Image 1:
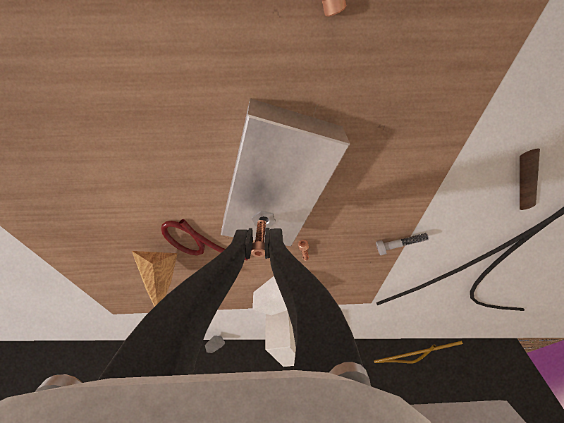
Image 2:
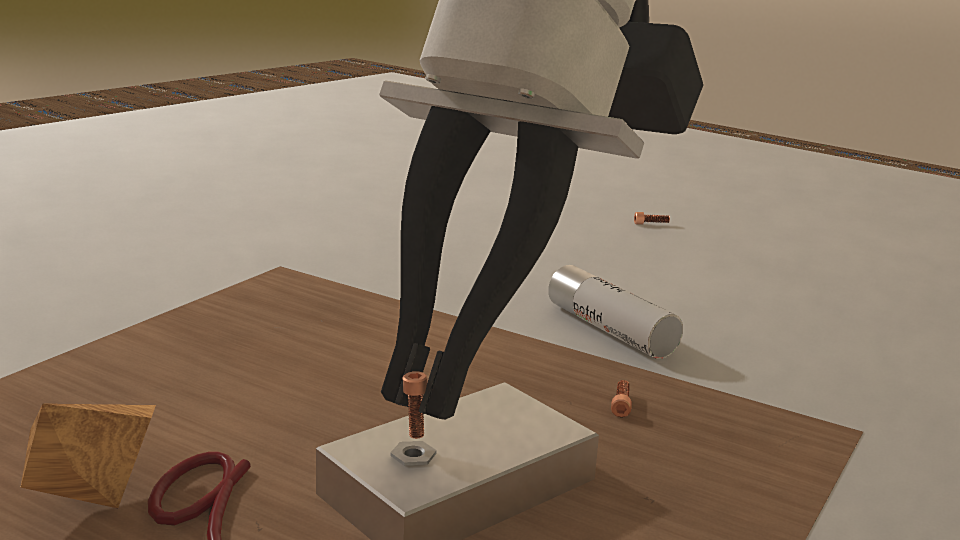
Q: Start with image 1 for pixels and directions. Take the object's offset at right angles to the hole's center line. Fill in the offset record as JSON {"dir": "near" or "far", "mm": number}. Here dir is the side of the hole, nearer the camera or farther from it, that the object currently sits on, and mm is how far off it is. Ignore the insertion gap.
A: {"dir": "near", "mm": 3.0}
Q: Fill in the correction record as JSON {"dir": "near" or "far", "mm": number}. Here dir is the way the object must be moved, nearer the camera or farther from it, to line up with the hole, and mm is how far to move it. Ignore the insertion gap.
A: {"dir": "far", "mm": 3.0}
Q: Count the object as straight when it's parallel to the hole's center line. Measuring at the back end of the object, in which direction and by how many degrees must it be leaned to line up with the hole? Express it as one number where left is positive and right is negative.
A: -3°
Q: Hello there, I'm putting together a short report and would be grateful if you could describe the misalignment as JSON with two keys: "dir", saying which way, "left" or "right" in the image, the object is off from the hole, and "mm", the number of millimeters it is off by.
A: {"dir": "left", "mm": 1.2}
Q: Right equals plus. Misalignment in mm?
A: -1.2 mm
